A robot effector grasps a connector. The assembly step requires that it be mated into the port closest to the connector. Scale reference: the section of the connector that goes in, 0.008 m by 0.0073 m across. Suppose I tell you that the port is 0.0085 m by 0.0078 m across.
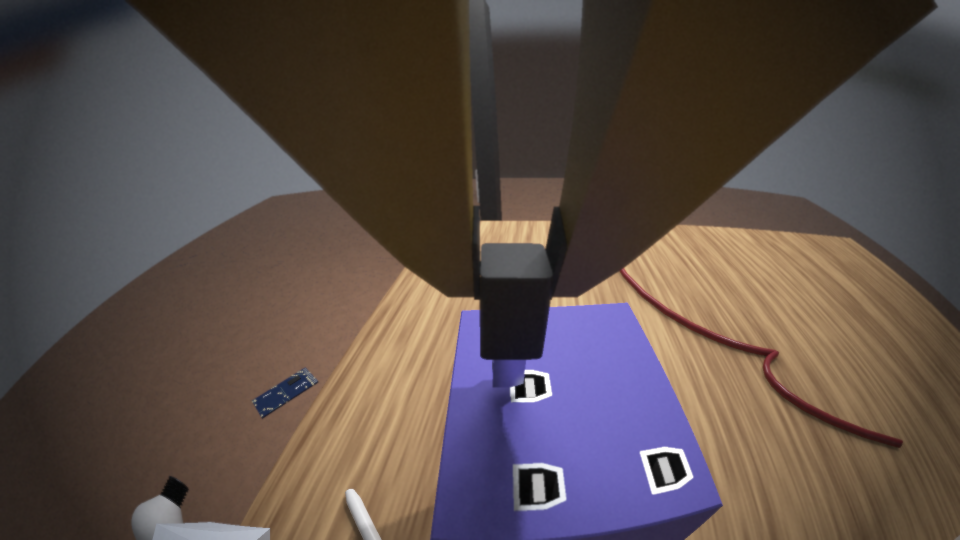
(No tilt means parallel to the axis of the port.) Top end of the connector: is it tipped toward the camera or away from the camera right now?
toward

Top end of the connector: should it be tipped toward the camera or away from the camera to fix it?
away

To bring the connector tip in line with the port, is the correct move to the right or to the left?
Right

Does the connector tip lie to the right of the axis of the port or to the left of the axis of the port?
Left

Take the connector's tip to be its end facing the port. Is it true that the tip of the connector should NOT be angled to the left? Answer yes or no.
yes

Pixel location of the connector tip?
[507, 375]

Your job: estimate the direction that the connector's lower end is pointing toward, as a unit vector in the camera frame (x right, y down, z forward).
[0.01, 0.86, 0.52]

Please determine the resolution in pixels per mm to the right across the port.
4.0

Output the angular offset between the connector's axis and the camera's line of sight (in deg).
41

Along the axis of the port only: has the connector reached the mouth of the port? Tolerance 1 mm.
No

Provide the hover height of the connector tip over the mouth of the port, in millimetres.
3.8

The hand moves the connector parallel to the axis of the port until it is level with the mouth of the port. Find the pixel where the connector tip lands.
[507, 385]

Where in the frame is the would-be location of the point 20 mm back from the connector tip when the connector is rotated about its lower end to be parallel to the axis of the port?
[505, 307]
